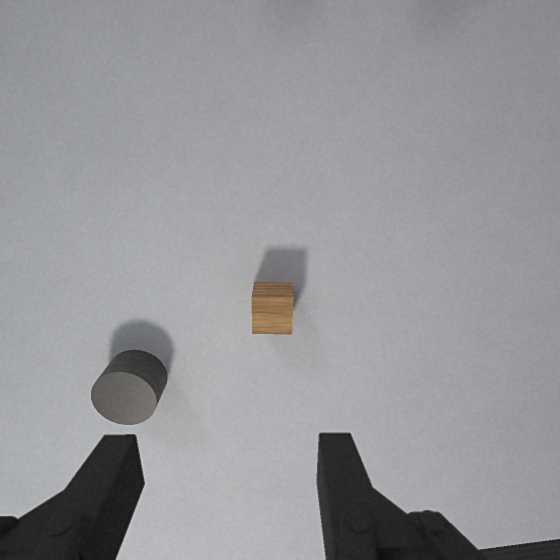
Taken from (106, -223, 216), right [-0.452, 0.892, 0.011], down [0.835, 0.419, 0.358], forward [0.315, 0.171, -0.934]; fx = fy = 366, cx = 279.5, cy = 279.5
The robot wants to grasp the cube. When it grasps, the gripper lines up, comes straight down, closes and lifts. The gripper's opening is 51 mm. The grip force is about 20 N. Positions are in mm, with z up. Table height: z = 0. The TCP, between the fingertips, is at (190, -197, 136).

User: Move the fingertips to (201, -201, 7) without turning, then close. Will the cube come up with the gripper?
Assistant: No.

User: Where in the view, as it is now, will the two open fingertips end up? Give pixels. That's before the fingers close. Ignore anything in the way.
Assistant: (199, 302) and (281, 301)
